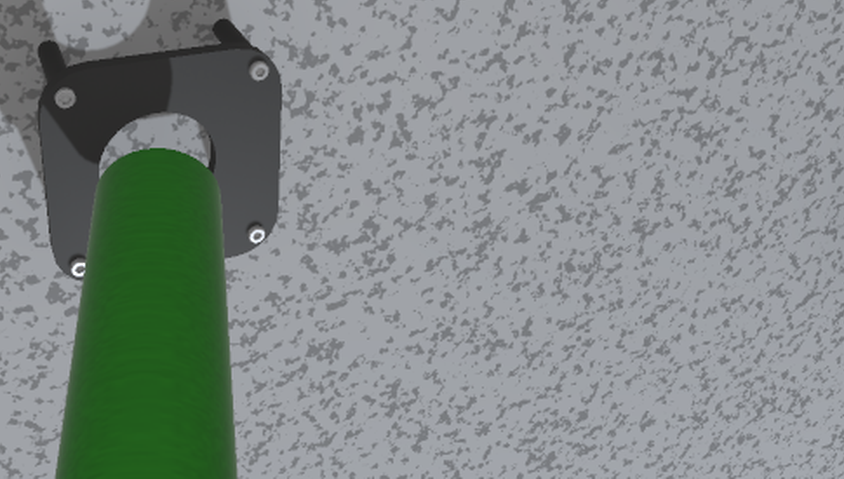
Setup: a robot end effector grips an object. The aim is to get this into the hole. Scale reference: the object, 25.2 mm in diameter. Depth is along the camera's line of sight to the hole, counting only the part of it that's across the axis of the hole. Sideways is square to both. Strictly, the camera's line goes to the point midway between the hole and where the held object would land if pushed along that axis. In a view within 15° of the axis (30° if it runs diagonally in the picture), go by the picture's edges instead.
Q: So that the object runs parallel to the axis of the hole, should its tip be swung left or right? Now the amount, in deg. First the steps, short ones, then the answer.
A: Tip at (158, 193)
50 mm back along its center line: (149, 397)
If it were straight, that would be at (239, 366)
The difference has a component of 94.1 px left
At about 6.63 px/mm, that's 94.1 / 6.63 = 14.2 mm
Its rear end leans asin(14.2 / 50) = 16° that way, so its tip points right
So: Left, 16°

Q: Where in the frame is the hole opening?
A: (158, 166)

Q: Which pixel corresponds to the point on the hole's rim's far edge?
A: (179, 210)

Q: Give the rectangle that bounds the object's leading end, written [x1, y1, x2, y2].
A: [105, 150, 210, 234]

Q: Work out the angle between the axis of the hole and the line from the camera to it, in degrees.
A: 34°

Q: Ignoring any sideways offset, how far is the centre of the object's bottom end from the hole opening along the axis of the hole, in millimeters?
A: 10.9 mm

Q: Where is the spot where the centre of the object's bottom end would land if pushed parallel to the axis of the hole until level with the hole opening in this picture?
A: (145, 166)

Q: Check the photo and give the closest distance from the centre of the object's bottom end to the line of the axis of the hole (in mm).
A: 2.8 mm
